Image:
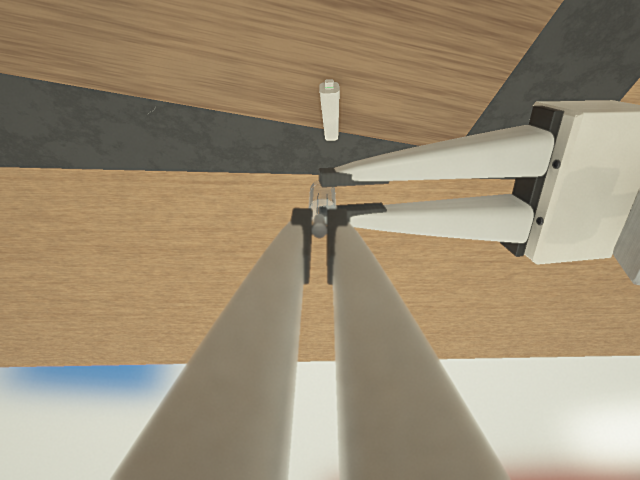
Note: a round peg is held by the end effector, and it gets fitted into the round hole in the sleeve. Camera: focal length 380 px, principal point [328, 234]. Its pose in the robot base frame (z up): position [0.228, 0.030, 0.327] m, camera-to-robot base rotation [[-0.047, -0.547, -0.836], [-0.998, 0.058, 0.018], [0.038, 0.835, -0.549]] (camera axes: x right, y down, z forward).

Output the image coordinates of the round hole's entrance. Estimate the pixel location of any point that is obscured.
[322, 211]

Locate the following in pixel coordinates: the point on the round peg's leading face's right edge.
[324, 219]

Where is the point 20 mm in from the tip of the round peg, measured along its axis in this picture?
[319, 223]

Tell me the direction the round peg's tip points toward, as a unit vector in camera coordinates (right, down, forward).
[-0.02, -0.12, 0.99]

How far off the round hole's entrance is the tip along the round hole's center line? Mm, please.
6.6 mm

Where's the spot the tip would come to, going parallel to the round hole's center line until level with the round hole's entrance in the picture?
[319, 213]

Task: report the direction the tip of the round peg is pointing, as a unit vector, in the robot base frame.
[-0.76, 0.03, -0.65]

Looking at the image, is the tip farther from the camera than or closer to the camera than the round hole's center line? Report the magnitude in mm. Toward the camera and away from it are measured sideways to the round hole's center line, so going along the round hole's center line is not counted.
1.1 mm farther

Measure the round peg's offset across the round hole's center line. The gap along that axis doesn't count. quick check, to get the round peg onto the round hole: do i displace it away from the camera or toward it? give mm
toward the camera, 1.1 mm

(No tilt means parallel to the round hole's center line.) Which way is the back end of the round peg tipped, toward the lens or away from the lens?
Toward the lens

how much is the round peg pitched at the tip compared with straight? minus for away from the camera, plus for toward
-20°

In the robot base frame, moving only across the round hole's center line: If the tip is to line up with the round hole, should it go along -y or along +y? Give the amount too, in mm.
1.4 mm -y

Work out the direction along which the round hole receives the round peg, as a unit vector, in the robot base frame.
[-0.49, 0.00, -0.87]

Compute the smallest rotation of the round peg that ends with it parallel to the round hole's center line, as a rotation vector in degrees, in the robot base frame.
[-2, -20, 1]
